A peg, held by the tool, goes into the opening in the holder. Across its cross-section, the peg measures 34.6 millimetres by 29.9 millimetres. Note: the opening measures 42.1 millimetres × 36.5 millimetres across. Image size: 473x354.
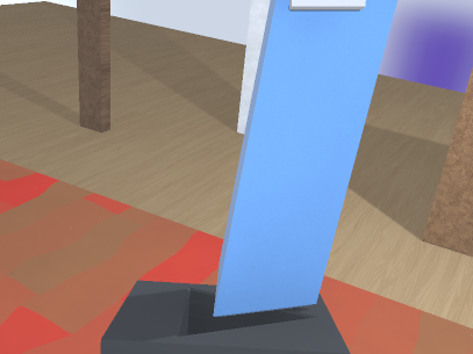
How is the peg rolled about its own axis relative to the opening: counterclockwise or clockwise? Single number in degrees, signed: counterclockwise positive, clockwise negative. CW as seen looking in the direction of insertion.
0
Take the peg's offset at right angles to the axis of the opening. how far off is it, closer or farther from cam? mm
farther, 7.7 mm
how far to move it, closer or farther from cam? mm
closer, 7.7 mm
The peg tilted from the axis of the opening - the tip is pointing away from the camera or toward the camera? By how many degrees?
Away, 11°
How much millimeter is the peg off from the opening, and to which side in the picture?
5.8 mm to the right
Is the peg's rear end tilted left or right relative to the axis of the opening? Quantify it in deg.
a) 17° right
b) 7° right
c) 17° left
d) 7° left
b
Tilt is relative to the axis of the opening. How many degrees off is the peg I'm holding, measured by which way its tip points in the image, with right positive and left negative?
-7°
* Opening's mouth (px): (227, 311)
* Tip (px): (249, 295)
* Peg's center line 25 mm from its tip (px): (266, 217)
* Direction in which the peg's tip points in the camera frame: [-0.19, 0.92, 0.35]
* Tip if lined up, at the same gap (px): (228, 302)
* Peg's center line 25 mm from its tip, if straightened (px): (255, 212)
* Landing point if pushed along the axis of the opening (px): (248, 304)
